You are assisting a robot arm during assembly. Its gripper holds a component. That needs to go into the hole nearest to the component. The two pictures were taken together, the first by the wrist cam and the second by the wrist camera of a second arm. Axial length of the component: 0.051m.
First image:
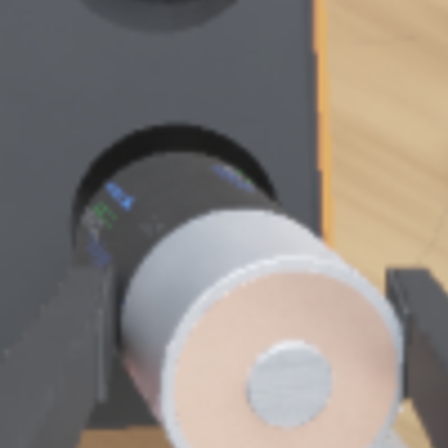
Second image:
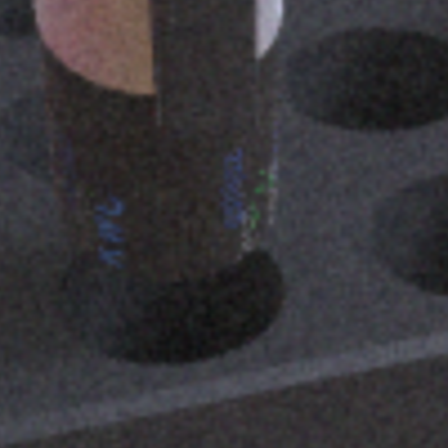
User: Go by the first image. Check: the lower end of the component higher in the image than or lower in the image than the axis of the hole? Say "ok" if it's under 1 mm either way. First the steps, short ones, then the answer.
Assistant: Tip at (174, 251), hole at (176, 227)
Gap along the axis ≈ 13.6 mm
Pushed straight in, it lands at (177, 224)
Its miss has a component of 3.5 px up in the image
Scale that way ≈ 7.18 px/mm
Offset = 3.5 / 7.18 = 0.5 mm
Answer: ok
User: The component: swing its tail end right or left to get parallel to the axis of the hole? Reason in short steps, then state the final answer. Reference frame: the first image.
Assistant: Tip at (174, 251)
50 mm back along its center line: (287, 382)
If it were straight, that would be at (160, 386)
The difference has a component of 126.8 px right
At about 10.02 px/mm, that's 126.8 / 10.02 = 12.7 mm
Its tail end leans asin(12.7 / 50) = 15° that way, so its tip points left
Answer: left
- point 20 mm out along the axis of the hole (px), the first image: (172, 269)
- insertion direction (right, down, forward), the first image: [0.00, -0.28, 0.96]
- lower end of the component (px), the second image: (166, 199)
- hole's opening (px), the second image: (170, 293)
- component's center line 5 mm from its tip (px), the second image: (165, 170)
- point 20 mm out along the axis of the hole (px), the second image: (158, 153)
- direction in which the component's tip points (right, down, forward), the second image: [-0.06, 0.54, 0.84]
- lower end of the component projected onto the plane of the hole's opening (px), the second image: (174, 293)
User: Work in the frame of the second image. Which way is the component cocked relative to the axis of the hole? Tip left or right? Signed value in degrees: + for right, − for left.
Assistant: -2
